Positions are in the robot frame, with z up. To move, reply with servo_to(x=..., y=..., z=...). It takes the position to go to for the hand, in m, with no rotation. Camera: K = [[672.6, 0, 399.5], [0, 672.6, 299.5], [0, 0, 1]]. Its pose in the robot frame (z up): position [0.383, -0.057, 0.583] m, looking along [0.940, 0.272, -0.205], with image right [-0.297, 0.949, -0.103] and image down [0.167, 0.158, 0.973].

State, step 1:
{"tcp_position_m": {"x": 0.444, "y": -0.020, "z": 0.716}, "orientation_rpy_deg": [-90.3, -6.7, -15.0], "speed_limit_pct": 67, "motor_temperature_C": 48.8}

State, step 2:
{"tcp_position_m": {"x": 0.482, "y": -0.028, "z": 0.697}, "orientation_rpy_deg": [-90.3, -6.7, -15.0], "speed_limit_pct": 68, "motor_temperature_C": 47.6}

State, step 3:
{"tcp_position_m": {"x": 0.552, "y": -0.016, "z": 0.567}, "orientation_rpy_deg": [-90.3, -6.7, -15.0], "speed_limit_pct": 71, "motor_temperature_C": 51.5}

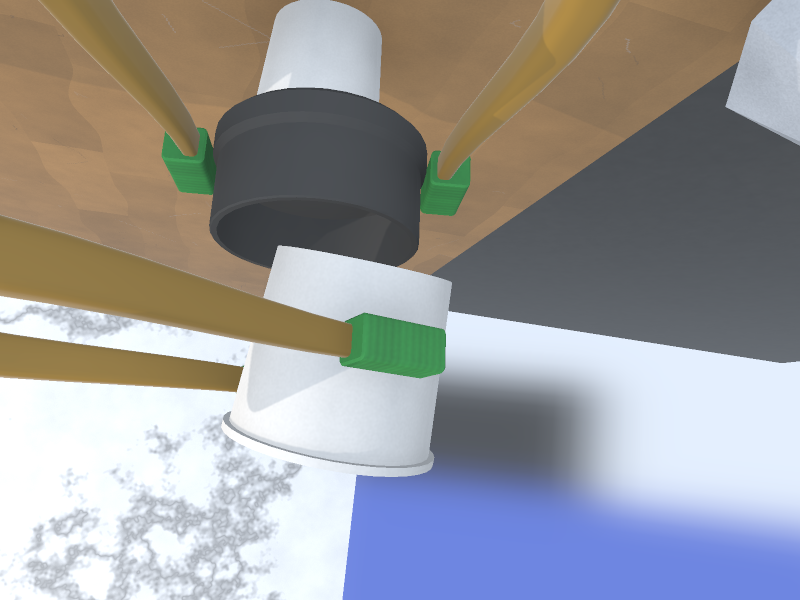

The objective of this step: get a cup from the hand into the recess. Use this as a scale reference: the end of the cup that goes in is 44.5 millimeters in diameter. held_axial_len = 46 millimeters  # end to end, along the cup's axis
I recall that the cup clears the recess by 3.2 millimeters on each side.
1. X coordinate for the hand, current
0.552 m
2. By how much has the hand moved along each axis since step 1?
{"x": 0.108, "y": 0.004, "z": -0.149}
